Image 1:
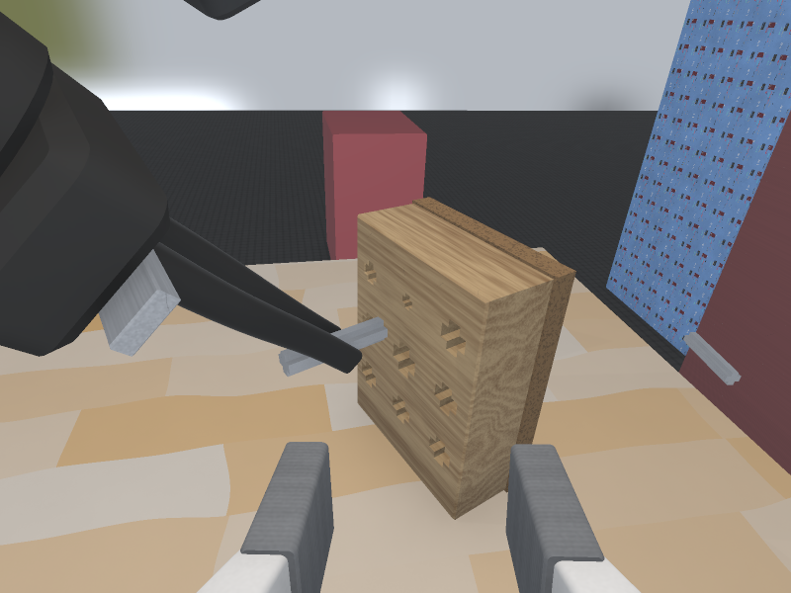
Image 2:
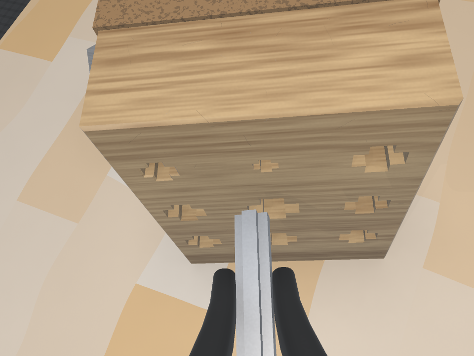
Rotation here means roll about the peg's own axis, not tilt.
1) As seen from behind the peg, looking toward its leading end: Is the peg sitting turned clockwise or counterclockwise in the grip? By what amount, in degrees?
Counterclockwise, 11.2°
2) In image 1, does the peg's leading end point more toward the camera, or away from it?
Away
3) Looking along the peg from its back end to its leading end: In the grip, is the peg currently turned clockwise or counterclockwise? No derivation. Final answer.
Counterclockwise
